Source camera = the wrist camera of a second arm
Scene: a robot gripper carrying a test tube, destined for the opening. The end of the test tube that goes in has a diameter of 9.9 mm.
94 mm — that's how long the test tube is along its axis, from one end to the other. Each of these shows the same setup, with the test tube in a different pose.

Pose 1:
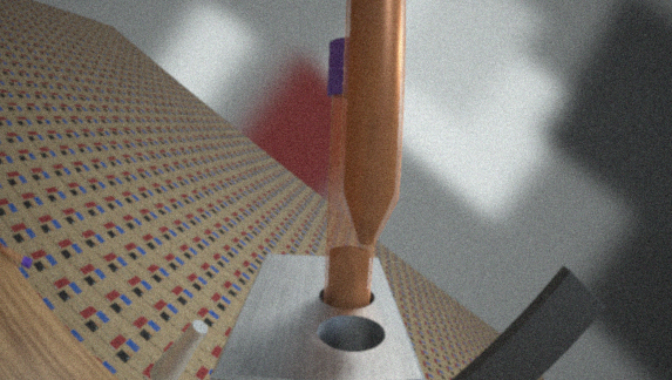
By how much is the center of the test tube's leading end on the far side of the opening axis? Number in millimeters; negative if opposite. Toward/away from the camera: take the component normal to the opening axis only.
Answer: 2.6
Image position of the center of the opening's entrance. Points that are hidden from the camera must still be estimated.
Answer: [351, 332]
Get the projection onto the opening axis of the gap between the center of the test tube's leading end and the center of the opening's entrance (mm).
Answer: 15.5

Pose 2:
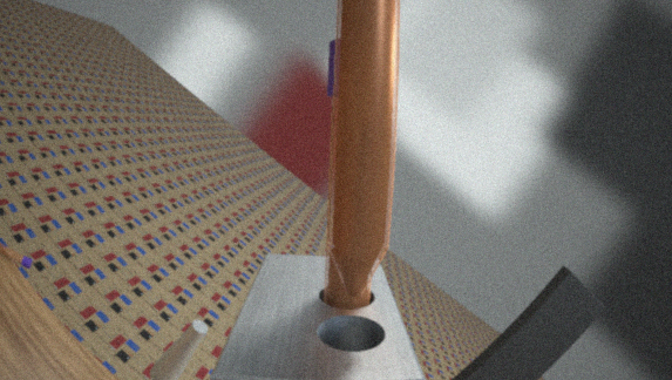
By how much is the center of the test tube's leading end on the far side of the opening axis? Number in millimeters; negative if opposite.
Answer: 0.0
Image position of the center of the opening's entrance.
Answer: [351, 332]
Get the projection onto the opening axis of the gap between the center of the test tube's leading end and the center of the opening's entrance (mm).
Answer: 8.0

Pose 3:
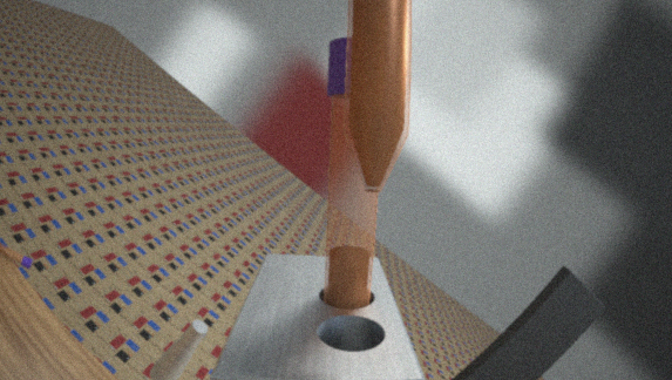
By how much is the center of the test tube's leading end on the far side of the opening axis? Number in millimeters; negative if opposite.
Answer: -0.7
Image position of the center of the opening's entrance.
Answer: [351, 332]
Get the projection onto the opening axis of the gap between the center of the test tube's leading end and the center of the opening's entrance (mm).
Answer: 26.0

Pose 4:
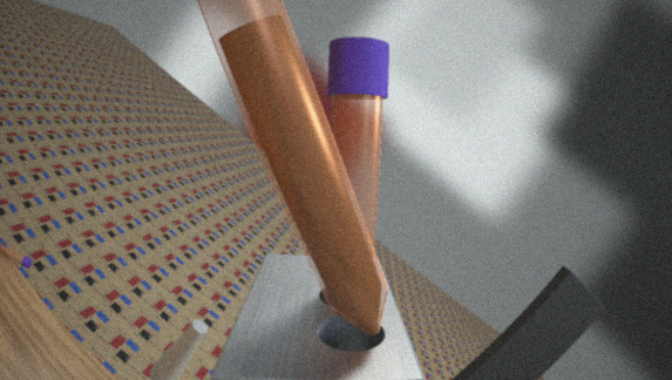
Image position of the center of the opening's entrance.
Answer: [351, 332]
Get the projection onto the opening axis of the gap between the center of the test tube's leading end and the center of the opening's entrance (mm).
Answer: 0.7
